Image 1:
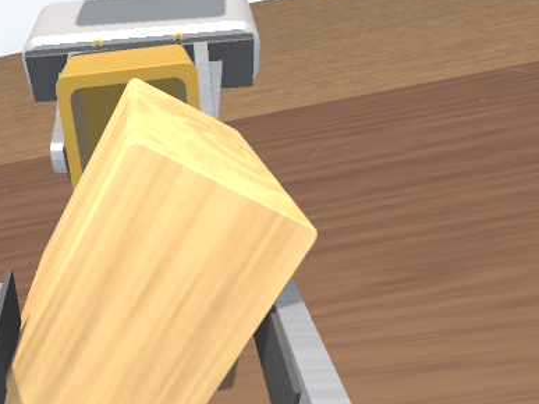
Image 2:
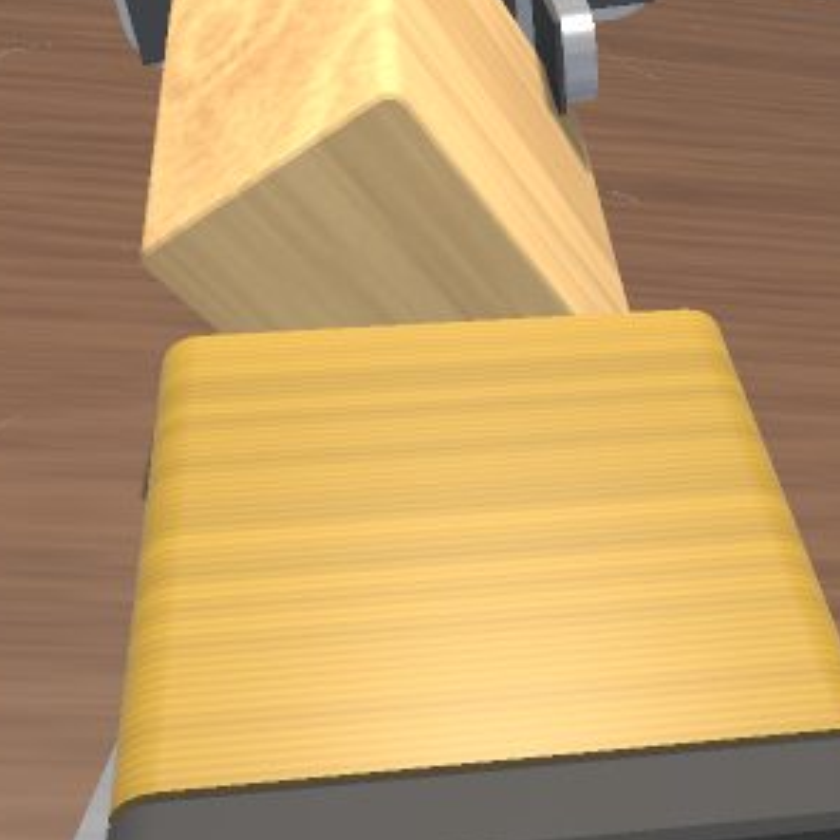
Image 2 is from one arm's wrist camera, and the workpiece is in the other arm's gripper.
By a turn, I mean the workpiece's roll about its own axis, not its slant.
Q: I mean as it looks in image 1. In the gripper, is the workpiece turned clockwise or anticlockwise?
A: Clockwise

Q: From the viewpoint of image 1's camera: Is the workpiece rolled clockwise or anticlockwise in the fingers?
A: Clockwise

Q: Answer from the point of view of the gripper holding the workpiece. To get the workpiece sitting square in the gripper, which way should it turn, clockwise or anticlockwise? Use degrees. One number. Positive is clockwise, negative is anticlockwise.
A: -28
